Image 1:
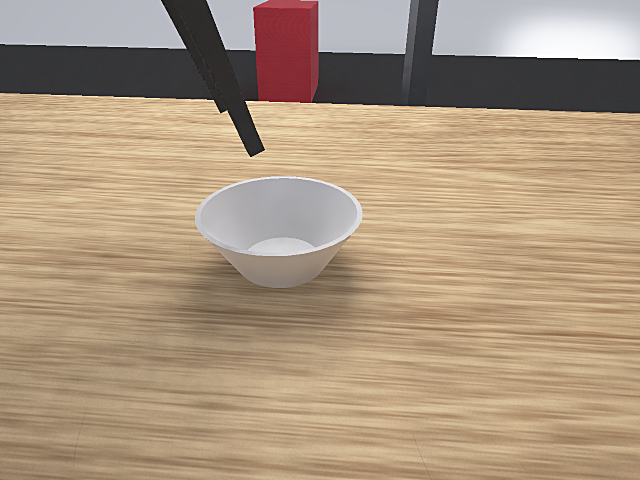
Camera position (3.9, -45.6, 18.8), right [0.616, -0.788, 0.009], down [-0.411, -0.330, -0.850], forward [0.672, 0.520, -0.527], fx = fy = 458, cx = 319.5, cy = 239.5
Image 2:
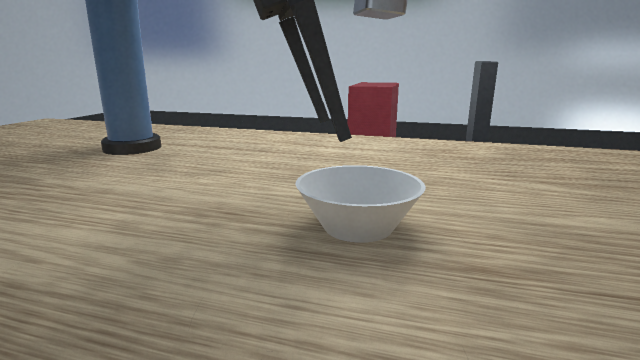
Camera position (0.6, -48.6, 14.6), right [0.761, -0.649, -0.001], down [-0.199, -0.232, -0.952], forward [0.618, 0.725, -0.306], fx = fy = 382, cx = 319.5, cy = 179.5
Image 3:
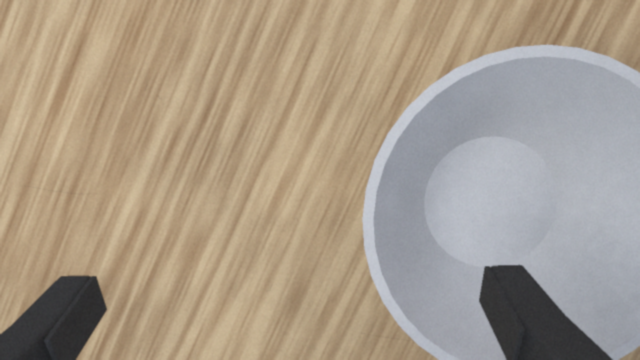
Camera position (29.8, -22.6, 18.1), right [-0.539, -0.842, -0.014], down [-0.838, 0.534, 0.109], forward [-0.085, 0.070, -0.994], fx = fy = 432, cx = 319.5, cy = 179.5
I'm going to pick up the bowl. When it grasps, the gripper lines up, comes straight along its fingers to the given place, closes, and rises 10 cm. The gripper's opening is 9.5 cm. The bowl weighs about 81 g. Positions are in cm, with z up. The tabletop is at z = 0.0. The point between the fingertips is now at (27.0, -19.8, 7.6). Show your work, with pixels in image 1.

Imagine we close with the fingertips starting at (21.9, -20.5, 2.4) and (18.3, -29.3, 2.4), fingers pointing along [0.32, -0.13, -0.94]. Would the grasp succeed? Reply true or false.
Open fingertips: (200, 216) and (251, 284)
Their height above the table: 2.4 cm
Way in: clear.
The fingers overlap it by 2.2 cm from their tips.
They meet a corner or a slope.
That's too steep for friction to hold.
Answer: false
